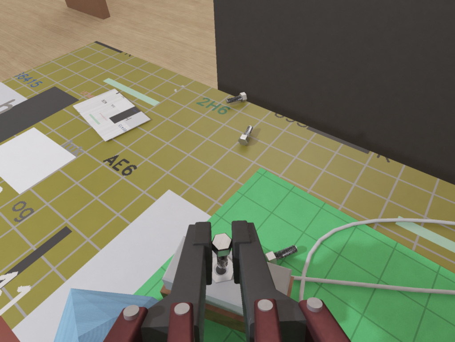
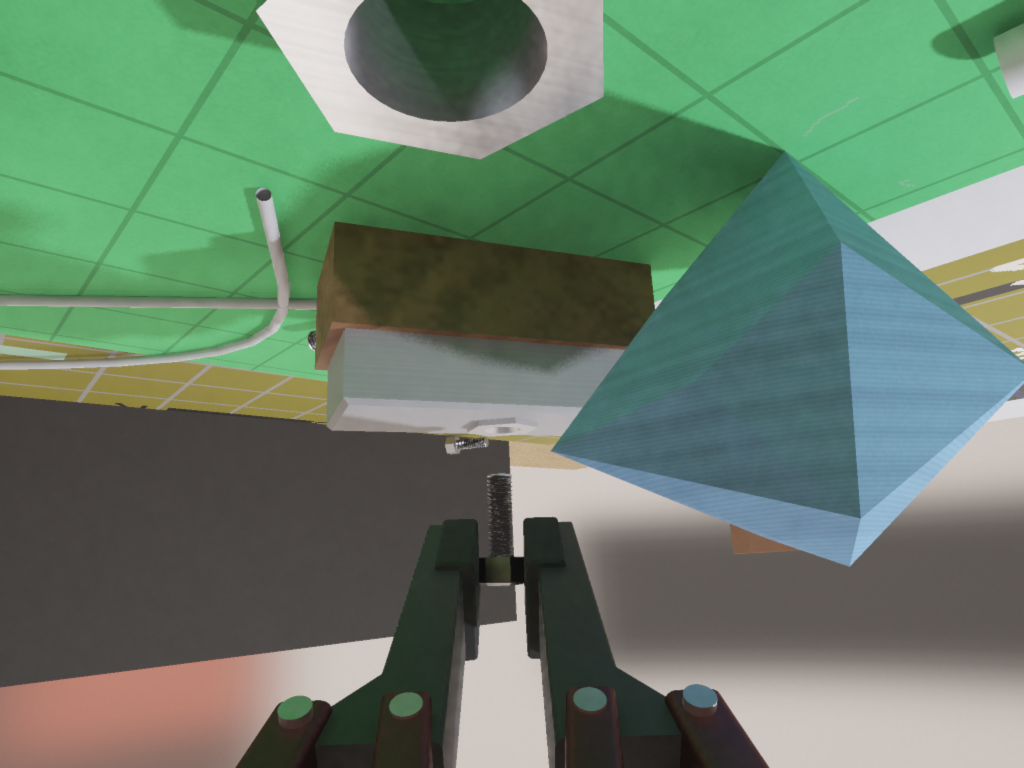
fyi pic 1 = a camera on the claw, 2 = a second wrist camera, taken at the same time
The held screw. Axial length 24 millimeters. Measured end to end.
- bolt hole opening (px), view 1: (221, 268)
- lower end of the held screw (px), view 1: (222, 263)
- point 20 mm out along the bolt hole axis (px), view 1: (219, 252)
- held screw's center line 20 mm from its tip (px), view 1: (222, 245)
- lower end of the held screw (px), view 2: (499, 475)
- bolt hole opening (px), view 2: (502, 430)
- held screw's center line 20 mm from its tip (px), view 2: (501, 565)
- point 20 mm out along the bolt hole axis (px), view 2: (506, 516)
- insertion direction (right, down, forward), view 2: [-0.05, -0.97, 0.25]
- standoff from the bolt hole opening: 10.8 mm
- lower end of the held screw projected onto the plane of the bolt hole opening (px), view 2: (497, 428)
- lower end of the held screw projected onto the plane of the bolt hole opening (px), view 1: (223, 272)
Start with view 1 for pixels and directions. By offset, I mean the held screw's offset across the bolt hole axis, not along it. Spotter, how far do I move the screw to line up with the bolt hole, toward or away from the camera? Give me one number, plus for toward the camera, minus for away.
-2.2 mm
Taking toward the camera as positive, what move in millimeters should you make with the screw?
-2.2 mm
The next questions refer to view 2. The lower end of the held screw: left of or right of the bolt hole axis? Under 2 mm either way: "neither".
neither
